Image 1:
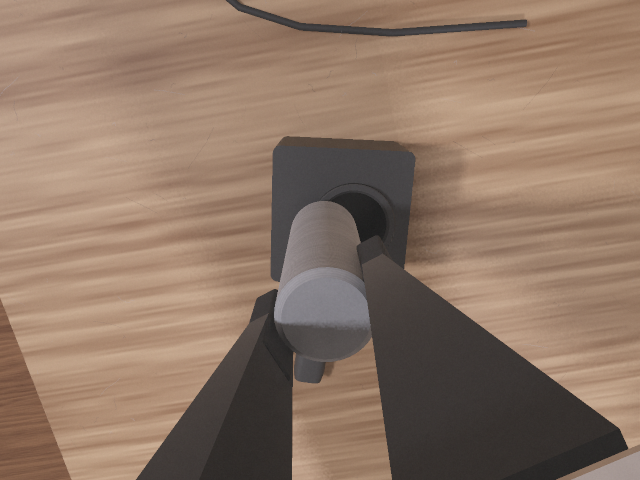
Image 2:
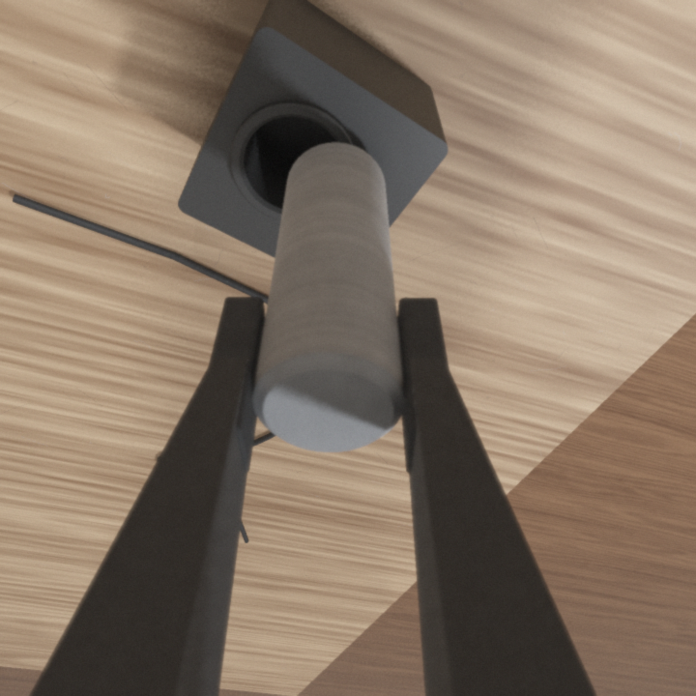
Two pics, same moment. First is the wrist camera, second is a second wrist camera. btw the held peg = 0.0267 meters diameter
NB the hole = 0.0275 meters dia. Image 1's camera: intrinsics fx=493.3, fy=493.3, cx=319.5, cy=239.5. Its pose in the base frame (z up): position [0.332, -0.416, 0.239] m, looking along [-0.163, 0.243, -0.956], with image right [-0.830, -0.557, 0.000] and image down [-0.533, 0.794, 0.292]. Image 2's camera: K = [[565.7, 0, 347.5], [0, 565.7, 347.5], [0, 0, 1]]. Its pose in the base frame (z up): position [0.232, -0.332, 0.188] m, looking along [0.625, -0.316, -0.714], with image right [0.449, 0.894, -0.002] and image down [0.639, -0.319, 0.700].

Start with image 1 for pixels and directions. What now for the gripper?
Shift the held peg 0.0123 m right. Then push it straight in.
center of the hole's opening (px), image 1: (353, 225)
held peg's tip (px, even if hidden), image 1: (323, 231)
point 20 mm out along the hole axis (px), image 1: (356, 240)
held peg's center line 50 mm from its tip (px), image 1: (325, 276)
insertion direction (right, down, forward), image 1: [0.00, -0.29, 0.96]
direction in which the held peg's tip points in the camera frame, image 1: [0.00, -0.29, 0.96]
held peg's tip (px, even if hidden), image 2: (336, 186)
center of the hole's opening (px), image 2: (294, 168)
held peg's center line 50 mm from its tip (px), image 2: (332, 303)
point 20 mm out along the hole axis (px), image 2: (288, 206)
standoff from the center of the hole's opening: 0.0019 m
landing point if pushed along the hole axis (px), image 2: (336, 182)
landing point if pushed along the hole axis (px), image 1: (323, 230)
